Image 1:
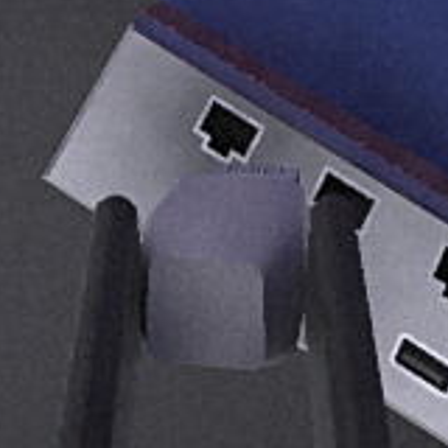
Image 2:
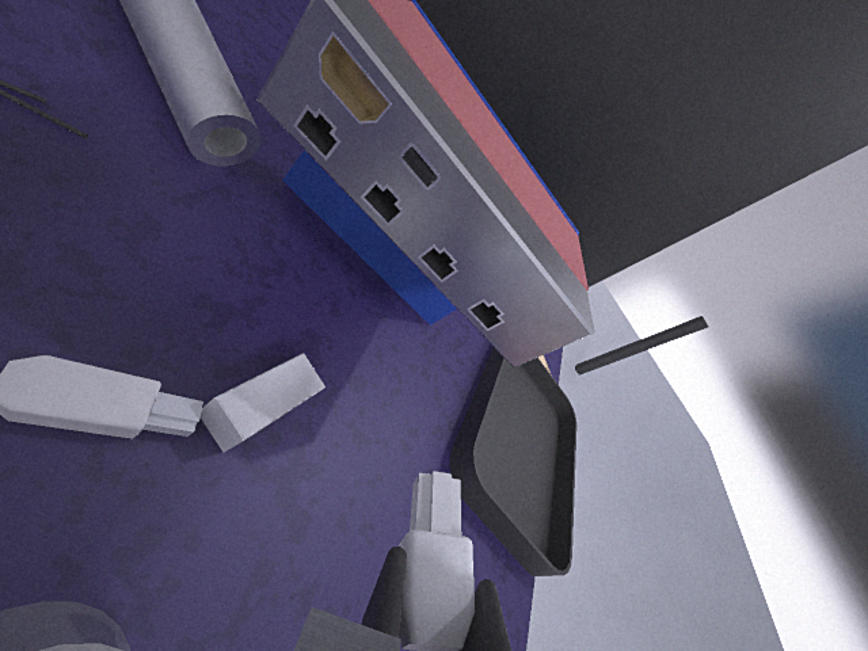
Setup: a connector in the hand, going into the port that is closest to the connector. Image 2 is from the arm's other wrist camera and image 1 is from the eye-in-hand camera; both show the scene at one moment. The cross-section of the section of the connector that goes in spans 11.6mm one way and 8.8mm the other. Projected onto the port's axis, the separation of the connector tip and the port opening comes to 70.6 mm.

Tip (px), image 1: [258, 191]
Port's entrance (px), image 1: [229, 128]
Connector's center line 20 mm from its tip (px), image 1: [232, 249]
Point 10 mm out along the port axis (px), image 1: [229, 139]
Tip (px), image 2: [436, 480]
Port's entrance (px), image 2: [485, 315]
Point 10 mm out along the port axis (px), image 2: [482, 330]
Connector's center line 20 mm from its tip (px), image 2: [434, 565]
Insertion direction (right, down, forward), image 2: [0.22, -0.62, 0.75]
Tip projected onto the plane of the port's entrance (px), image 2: [472, 323]
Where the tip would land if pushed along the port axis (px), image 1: [244, 98]
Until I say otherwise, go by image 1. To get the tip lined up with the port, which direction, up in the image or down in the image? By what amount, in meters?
0.006 m down
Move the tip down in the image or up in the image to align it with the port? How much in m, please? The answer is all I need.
0.006 m down
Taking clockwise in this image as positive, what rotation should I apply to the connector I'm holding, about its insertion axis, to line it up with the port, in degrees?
+30°
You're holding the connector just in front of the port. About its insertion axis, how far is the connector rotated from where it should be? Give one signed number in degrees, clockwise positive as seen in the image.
-30°
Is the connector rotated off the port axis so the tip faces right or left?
Right
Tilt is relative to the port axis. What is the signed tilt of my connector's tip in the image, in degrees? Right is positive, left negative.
11°
